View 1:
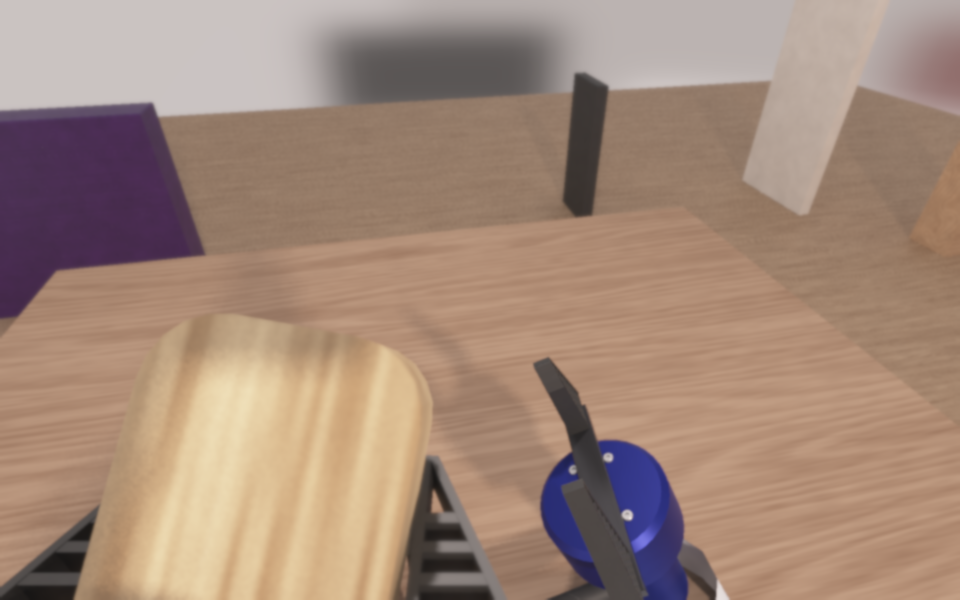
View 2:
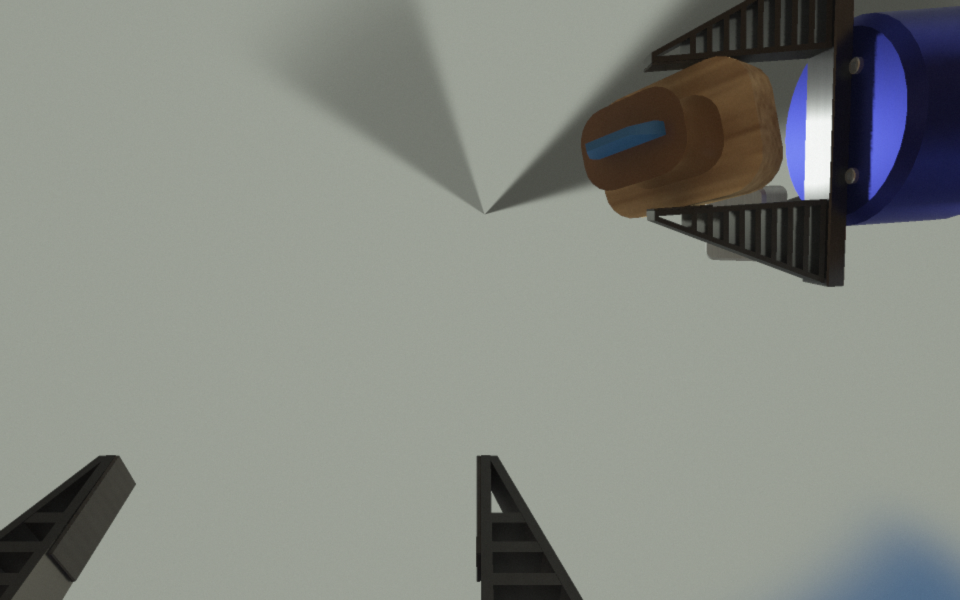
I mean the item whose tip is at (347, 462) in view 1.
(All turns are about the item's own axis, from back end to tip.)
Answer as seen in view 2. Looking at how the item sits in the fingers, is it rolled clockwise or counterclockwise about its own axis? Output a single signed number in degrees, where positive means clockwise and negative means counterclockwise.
-10
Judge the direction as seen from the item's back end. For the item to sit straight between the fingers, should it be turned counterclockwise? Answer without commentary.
Yes
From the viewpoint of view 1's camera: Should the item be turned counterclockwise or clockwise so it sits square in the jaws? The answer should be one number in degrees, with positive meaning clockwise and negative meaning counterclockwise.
-10
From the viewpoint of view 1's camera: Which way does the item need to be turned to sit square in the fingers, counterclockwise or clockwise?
Counterclockwise
